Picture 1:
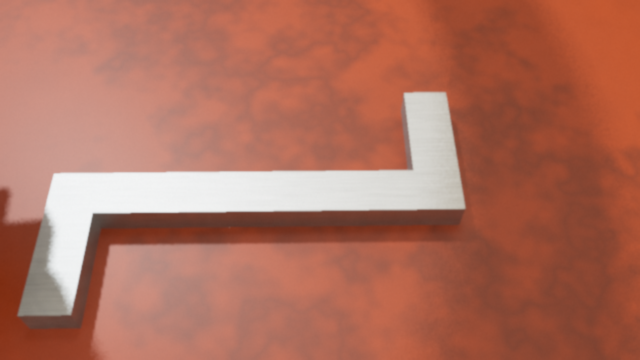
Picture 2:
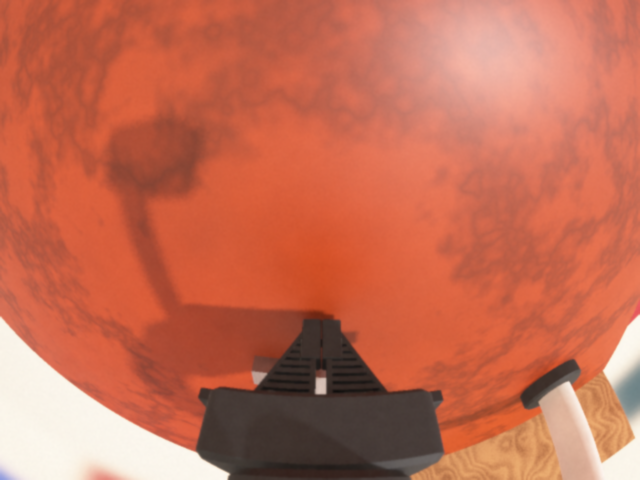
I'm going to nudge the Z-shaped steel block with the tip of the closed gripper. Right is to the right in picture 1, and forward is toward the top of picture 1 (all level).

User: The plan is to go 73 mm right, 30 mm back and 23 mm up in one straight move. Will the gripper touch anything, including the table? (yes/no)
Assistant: no
